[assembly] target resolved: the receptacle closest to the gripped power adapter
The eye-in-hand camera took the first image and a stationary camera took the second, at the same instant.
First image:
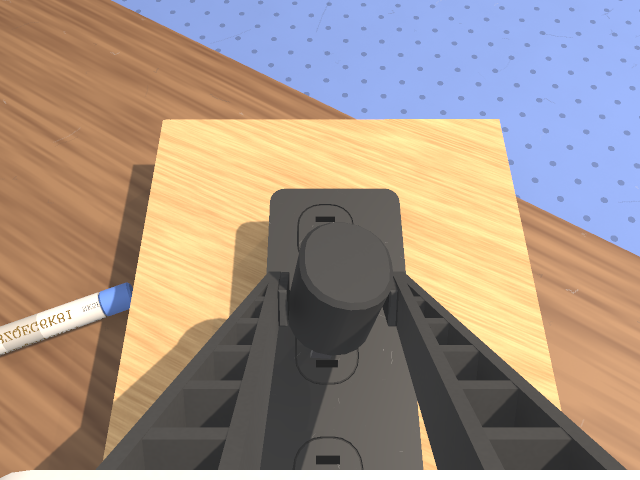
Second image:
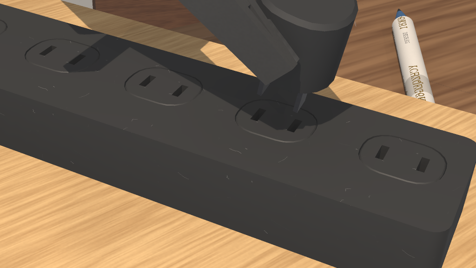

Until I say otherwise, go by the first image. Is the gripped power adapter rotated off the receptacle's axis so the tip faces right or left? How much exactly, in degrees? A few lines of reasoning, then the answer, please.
Tip at [319, 338]
30 mm back along its center line: [338, 286]
If it were straight, that would be at [320, 304]
The difference has a component of 17.6 px right
At about 3.65 px/mm, that's 17.6 / 3.65 = 4.8 mm
Its top leans asin(4.8 / 30) = 9° that way, so its tip points left
Answer: Left, 9°

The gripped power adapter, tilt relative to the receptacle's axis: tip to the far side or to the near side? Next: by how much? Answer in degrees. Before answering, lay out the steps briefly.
Tip at [319, 338]
30 mm back along its center line: [338, 286]
If it were straight, that would be at [320, 304]
The difference has a component of 20.7 px to the far side
At about 3.41 px/mm, that's 20.7 / 3.41 = 6.1 mm
Its top leans asin(6.1 / 30) = 12° that way, so its tip points to the near side
Answer: Near side, 12°

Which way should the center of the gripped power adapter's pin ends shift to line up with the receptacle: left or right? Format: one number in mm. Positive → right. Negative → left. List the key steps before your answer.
Tip at [319, 338], receptacle at [326, 344]
Gap along the axis ≈ 7.0 mm
Pushed straight in, it lands at [319, 344]
Its miss has a component of 6.9 px left
Scale that way ≈ 3.01 px/mm
Offset = 6.9 / 3.01 = 2.3 mm
Answer: +2.3

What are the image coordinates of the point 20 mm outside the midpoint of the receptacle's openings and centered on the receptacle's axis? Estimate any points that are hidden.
[327, 325]

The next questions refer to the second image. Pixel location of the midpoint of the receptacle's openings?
[276, 120]

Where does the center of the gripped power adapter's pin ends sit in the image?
[280, 98]

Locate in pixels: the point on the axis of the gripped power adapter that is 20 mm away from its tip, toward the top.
[293, 52]

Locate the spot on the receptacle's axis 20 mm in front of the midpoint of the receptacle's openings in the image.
[281, 66]

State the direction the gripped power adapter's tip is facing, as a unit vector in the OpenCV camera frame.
[-0.15, 0.65, 0.75]

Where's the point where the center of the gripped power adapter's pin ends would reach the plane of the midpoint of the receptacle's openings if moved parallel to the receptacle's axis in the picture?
[279, 116]

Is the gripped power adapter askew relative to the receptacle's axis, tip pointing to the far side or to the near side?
Far side

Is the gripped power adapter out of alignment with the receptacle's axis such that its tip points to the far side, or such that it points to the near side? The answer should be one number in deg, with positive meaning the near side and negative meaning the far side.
-13
